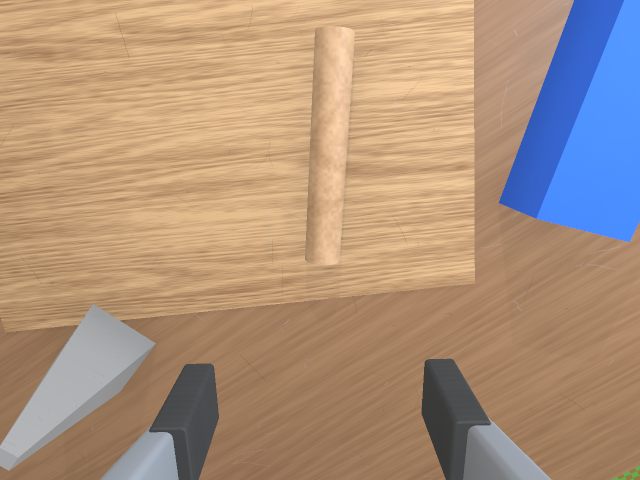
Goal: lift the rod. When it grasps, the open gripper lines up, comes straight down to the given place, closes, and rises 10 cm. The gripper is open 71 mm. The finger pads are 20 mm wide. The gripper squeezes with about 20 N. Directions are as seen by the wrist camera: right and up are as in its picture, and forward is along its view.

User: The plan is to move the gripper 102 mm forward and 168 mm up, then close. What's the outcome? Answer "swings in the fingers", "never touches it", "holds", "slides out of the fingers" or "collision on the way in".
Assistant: holds

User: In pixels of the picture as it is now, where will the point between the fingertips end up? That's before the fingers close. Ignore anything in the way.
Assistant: (320, 46)
